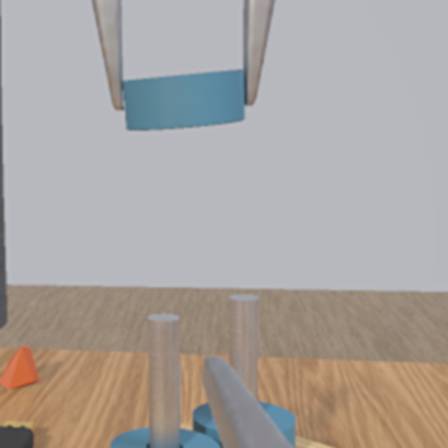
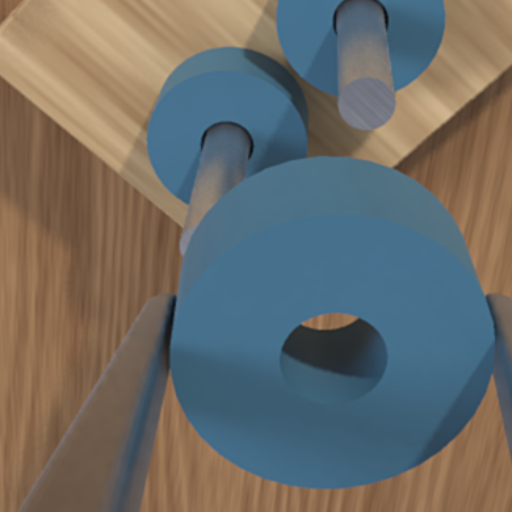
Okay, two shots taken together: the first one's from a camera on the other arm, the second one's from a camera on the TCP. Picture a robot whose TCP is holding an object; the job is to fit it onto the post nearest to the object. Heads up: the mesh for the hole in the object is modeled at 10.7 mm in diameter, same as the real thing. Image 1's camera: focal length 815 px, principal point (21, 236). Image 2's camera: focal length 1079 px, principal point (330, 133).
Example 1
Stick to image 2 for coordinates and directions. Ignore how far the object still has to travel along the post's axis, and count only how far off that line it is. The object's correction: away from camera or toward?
Away from the camera.
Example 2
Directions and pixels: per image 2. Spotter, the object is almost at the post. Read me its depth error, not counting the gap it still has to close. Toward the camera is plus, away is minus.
+2 mm
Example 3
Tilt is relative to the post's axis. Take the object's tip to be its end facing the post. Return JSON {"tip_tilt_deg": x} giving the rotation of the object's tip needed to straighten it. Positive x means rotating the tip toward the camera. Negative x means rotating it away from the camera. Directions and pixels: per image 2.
{"tip_tilt_deg": 2.2}
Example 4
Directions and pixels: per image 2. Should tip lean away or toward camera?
toward
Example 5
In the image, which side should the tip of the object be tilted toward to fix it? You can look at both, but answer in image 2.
Right
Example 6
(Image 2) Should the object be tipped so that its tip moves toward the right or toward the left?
Its tip should move toward the right.
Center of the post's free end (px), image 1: (163, 317)
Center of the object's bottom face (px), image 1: (184, 124)
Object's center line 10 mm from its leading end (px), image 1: (182, 88)
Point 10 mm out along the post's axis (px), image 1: (163, 283)
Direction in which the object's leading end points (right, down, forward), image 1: [0.09, 0.98, 0.17]
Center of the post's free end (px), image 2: (366, 103)
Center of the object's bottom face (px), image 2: (326, 288)
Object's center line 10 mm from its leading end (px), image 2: (331, 339)
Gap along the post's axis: 55 mm
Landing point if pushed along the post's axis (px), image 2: (327, 93)
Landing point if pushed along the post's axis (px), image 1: (185, 318)
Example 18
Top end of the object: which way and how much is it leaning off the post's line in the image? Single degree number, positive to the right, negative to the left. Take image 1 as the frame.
-3.1°
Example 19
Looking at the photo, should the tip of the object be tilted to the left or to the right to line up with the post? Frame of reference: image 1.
To the left.
